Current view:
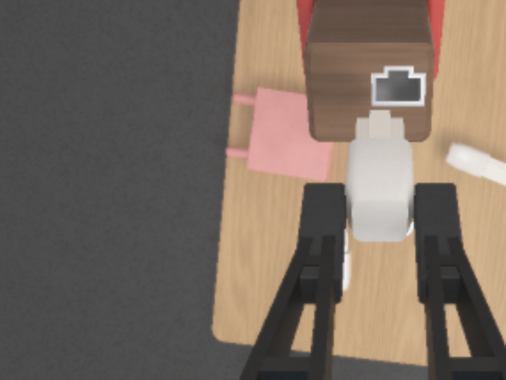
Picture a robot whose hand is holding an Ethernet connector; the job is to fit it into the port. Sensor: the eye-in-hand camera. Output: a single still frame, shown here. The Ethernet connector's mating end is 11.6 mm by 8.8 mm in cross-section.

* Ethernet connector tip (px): (379, 129)
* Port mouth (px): (398, 89)
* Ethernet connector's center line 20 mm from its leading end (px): (379, 173)
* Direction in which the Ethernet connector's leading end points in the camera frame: [0.00, -0.59, 0.81]
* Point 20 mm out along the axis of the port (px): (400, 127)
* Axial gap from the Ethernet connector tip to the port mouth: 15 mm
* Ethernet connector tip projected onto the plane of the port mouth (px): (379, 101)
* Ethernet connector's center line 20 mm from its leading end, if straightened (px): (379, 173)

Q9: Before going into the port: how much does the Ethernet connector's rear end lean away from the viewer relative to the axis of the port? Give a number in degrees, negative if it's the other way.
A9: 0

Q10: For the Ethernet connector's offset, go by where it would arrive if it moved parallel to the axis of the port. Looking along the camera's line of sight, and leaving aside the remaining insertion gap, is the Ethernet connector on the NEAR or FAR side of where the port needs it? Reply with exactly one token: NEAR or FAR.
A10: FAR

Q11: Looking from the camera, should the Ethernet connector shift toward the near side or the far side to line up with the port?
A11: Near side

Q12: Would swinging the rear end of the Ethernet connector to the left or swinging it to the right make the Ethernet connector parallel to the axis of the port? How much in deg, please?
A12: 0 degrees

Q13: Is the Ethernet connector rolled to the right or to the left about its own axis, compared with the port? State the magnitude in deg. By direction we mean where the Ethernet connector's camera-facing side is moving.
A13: 0 degrees
